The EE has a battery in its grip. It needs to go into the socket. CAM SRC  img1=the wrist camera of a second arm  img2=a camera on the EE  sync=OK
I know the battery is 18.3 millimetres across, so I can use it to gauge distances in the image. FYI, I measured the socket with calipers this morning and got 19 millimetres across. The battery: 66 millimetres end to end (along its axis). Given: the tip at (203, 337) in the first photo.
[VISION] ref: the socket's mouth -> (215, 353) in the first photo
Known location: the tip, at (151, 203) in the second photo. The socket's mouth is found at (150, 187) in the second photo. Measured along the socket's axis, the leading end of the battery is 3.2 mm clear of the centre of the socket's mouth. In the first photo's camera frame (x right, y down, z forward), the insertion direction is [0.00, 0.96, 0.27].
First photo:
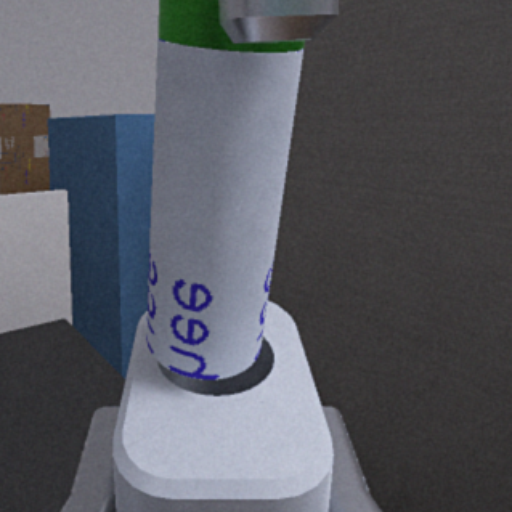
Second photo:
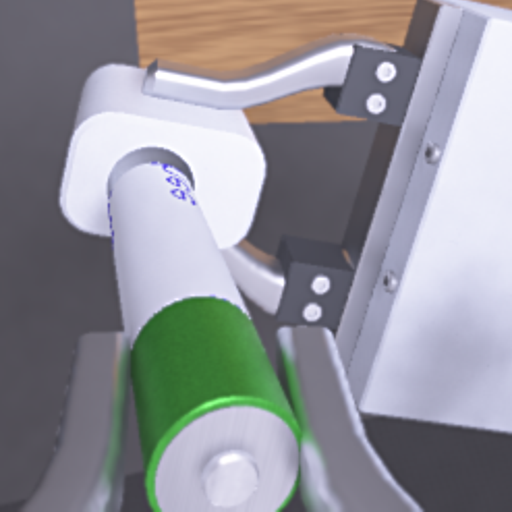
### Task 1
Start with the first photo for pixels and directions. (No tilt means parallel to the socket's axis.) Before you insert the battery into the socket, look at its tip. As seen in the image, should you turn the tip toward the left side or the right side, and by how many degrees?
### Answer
The right side, 4 degrees

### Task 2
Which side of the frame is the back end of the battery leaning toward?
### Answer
Right

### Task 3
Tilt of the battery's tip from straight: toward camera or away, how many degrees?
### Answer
Away, 5°

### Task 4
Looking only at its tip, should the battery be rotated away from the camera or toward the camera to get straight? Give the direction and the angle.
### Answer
Toward the camera, 5°

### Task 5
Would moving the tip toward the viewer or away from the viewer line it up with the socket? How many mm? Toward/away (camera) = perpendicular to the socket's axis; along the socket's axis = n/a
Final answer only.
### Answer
away, 0.4 mm

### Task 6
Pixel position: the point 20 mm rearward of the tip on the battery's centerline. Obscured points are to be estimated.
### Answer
(213, 226)

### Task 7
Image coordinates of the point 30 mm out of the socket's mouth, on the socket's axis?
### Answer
(217, 176)

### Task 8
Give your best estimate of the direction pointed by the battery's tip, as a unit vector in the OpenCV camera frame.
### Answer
[-0.07, 0.93, 0.35]

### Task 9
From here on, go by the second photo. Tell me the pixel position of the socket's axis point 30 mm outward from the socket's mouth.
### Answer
(156, 273)

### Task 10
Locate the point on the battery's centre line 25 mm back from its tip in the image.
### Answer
(170, 269)

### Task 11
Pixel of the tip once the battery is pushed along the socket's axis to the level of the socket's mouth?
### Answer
(150, 195)

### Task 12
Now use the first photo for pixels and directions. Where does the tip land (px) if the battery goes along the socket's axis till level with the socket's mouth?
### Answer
(203, 355)
